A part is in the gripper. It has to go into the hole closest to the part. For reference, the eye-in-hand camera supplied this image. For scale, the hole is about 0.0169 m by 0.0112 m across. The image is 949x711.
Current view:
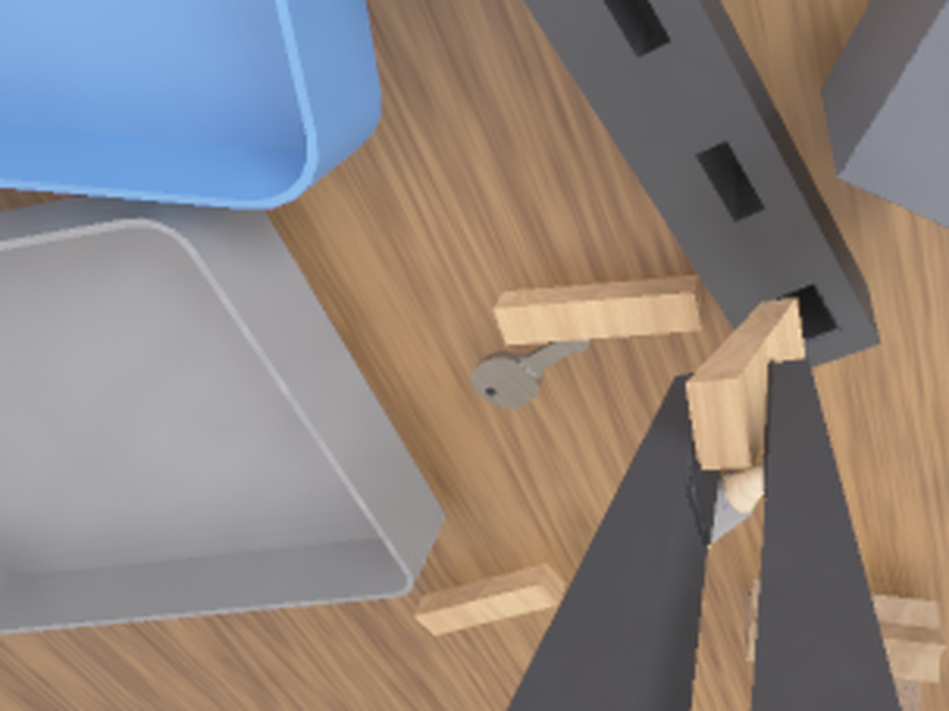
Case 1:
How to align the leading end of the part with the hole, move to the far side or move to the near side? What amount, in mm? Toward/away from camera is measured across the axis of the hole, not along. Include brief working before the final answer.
Tip at (783, 328), hole at (807, 315)
Gap along the axis ≈ 12.4 mm
Pushed straight in, it lands at (782, 299)
Its miss has a component of 17.6 px to the near side
Scale that way ≈ 2.91 px/mm
Offset = 17.6 / 2.91 = 6.0 mm
=> far side, 6.0 mm

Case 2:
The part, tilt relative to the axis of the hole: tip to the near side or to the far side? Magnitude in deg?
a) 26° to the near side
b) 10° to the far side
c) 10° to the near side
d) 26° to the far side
d
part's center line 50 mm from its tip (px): (738, 394)
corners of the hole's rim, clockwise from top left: (776, 300), (813, 286), (838, 330), (802, 343)
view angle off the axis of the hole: 39°
